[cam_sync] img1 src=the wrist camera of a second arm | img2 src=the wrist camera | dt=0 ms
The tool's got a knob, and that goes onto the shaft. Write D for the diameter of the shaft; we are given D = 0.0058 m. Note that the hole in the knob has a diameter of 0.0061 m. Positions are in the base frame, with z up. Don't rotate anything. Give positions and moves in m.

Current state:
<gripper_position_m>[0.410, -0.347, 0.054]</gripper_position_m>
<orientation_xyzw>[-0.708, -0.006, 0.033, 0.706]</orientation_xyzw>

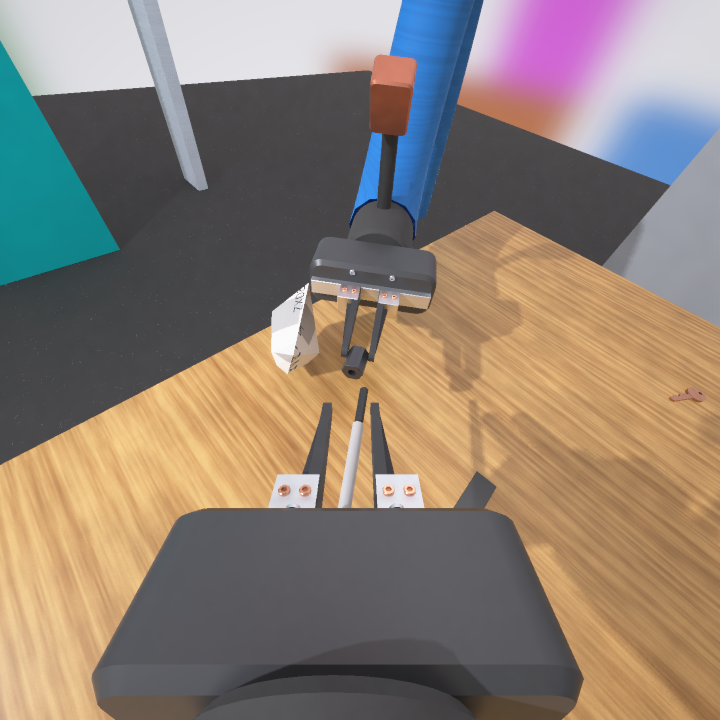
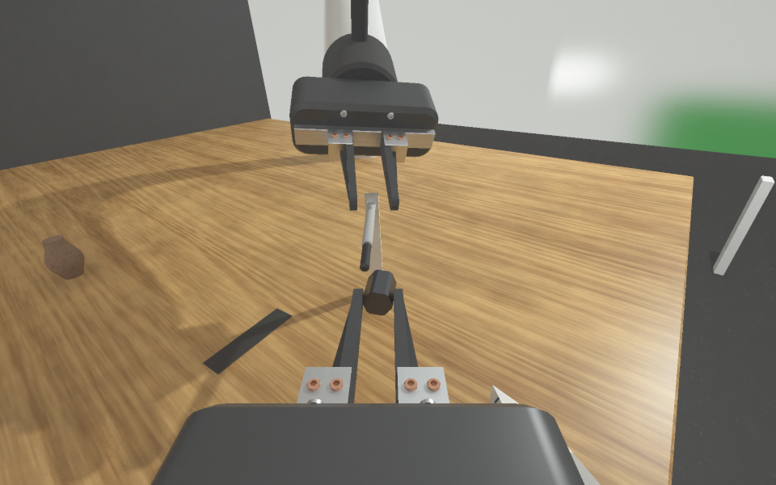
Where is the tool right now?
[0.410, -0.347, 0.054]
